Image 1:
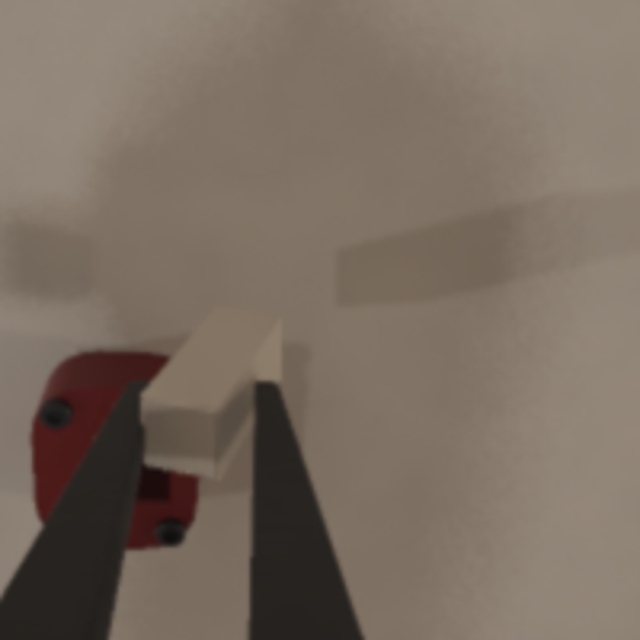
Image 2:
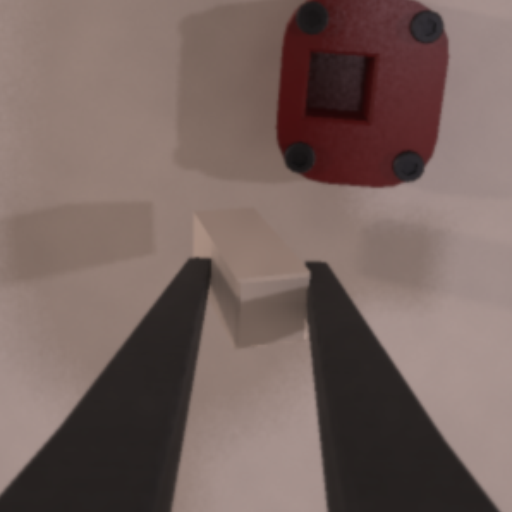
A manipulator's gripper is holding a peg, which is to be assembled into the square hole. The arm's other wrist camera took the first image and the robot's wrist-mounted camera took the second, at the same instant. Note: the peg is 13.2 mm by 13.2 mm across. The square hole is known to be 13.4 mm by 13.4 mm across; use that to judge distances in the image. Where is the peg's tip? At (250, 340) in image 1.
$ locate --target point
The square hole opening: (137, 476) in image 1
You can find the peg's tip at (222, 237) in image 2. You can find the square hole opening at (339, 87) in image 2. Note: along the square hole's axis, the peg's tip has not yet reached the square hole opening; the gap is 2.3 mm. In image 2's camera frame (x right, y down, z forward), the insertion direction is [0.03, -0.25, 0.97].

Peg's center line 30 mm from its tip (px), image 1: (191, 422)
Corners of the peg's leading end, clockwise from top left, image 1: (220, 308), (280, 317), (279, 372), (221, 363)
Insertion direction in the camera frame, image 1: [-0.02, -0.36, 0.93]
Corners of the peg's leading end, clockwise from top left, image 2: (195, 213), (249, 209), (248, 260), (195, 265)
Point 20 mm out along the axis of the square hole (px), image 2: (348, 103)
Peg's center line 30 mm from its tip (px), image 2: (264, 298)
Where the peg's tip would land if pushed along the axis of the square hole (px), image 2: (223, 233)
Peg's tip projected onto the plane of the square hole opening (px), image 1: (250, 334)

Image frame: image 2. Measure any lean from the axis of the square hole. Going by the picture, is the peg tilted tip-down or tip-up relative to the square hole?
tip-up

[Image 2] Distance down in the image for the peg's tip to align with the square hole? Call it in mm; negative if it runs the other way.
-32.2

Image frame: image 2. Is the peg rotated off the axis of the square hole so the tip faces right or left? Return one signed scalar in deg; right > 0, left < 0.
-19

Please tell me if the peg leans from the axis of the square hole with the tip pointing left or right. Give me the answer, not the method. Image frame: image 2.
Left

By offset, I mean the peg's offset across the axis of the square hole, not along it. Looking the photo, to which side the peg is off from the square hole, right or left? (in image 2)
Left

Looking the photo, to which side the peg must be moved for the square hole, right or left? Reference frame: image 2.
Right

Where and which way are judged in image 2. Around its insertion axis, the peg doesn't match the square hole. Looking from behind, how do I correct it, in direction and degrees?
Clockwise by 2°
